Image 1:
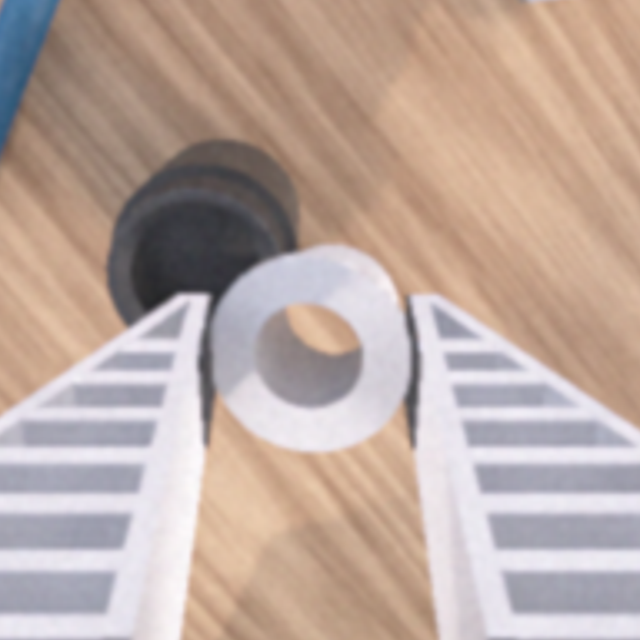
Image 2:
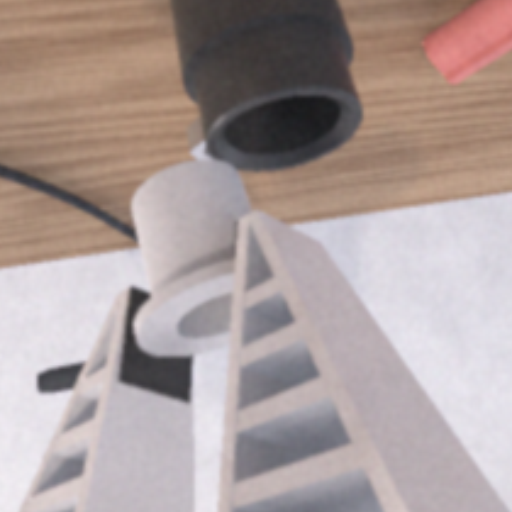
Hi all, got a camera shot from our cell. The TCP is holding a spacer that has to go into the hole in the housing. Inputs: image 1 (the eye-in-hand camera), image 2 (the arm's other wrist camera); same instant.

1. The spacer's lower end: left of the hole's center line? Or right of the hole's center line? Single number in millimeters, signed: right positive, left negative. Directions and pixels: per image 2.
-18

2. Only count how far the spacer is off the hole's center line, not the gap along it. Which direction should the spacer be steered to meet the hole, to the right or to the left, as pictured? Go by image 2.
It should be steered to the right.

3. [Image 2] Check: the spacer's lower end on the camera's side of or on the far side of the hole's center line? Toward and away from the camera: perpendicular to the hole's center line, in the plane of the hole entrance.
Far side

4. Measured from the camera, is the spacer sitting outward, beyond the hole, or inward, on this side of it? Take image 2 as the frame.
Outward

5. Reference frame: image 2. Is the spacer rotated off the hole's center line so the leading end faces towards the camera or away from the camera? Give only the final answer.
Away
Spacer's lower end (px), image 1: (333, 308)
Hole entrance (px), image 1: (194, 277)
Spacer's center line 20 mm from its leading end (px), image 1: (310, 351)
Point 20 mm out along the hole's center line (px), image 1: (176, 316)
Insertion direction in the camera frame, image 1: [0.00, -0.25, 0.97]
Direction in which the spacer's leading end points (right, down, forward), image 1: [0.17, -0.24, 0.96]
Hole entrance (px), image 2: (285, 134)
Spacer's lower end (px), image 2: (187, 194)
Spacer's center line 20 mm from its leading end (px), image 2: (218, 302)
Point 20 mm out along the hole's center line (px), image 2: (315, 252)
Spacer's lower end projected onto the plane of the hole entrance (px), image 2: (185, 184)
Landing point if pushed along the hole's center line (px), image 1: (332, 304)

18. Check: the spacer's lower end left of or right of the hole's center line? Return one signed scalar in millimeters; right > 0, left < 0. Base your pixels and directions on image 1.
21

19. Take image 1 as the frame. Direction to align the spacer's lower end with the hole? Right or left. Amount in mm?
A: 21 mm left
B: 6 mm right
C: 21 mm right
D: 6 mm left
A

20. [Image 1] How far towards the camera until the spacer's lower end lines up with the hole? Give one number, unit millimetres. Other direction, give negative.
1
